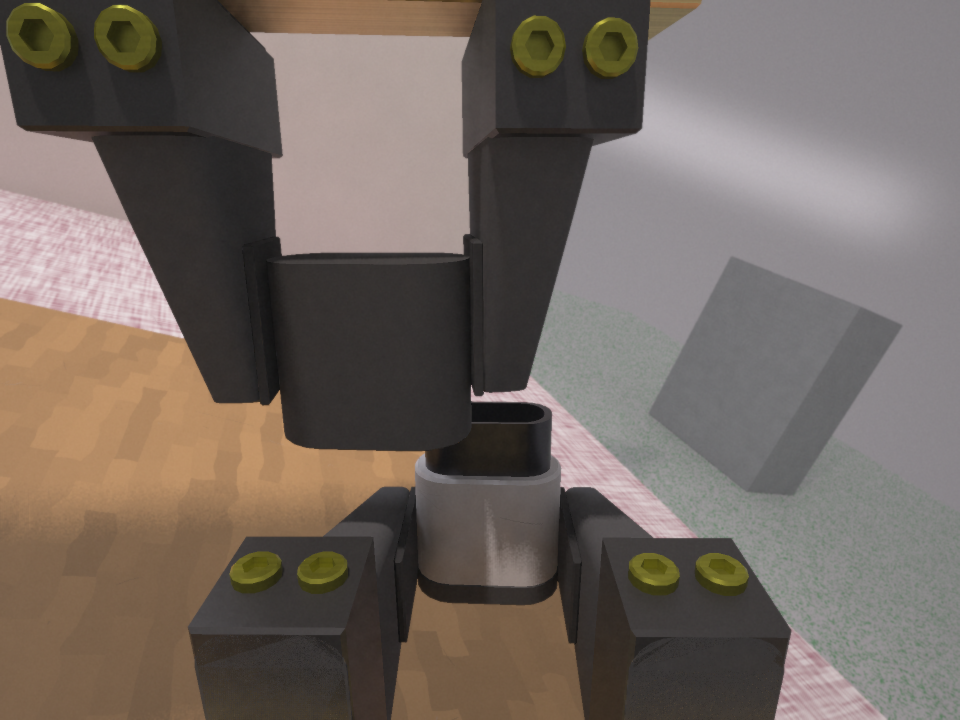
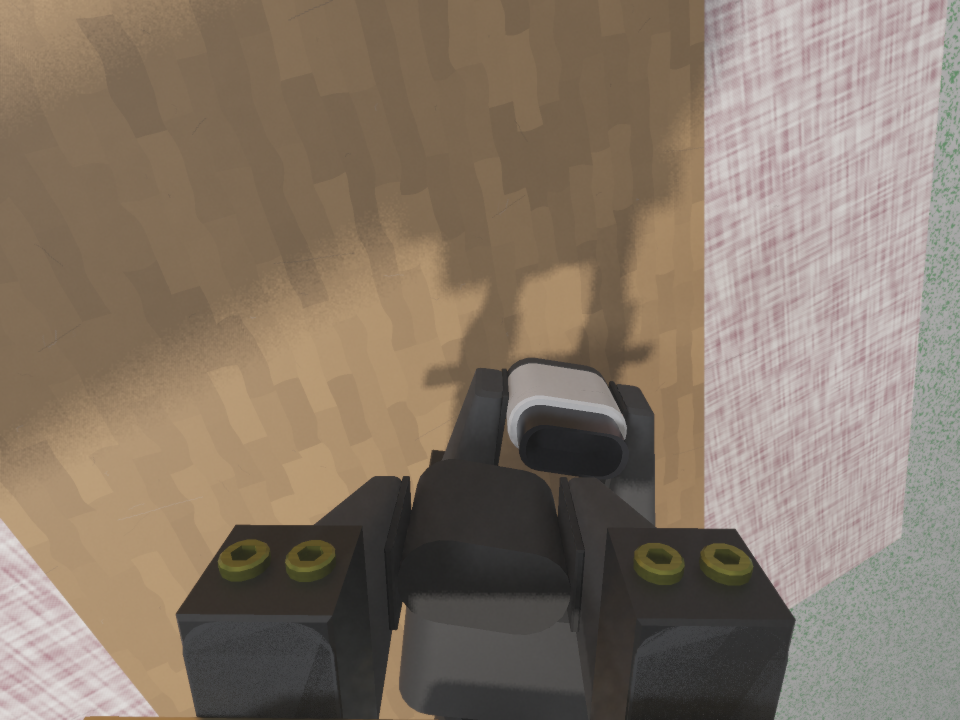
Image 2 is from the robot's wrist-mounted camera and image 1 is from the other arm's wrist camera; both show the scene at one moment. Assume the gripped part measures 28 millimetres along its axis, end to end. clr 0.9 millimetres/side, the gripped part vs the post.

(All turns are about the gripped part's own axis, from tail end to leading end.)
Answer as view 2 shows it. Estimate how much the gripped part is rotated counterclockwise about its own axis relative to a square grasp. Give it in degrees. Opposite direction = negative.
-11
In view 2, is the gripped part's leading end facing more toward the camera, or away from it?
away
